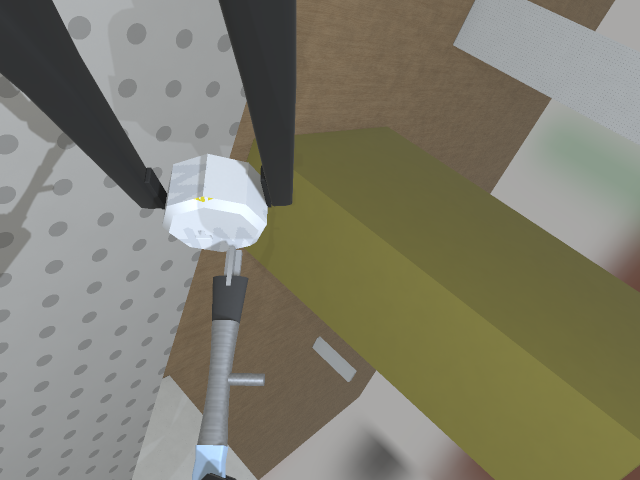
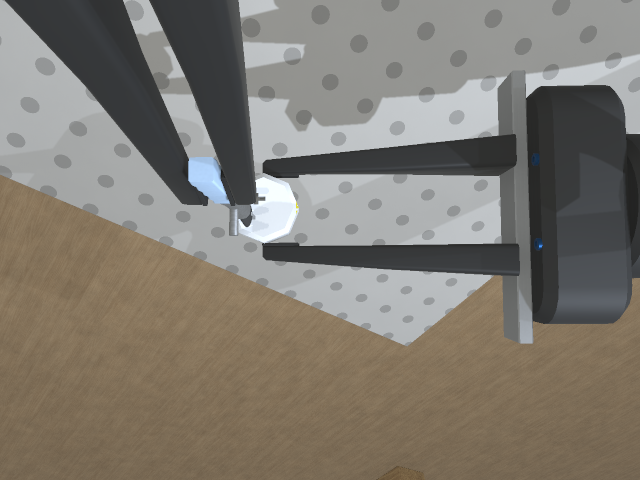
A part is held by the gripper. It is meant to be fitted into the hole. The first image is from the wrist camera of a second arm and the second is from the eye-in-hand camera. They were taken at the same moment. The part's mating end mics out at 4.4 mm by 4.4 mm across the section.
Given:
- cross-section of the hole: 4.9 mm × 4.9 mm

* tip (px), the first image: (233,249)
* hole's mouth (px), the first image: (202,234)
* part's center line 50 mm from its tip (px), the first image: (213,432)
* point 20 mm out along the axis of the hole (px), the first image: (195,299)
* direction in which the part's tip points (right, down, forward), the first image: [0.02, -0.90, 0.43]
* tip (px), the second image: (250,218)
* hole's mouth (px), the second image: (259,198)
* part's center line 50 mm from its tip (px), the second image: (226,194)
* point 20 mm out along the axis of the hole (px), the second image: (255,190)
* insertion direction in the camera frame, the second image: [-0.05, 0.06, 1.00]
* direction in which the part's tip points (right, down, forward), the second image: [0.00, 0.10, 0.99]
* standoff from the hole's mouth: 3 mm
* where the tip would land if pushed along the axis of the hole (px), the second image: (251,218)
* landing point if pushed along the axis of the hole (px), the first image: (234,239)

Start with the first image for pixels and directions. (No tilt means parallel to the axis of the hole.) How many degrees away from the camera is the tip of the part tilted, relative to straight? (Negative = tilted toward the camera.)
-3°

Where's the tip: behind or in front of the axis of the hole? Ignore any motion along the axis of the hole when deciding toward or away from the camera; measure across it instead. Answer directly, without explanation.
behind

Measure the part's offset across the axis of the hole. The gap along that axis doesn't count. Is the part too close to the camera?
No.

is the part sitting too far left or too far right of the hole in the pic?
too far right

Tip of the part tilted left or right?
Right

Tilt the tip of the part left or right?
Left
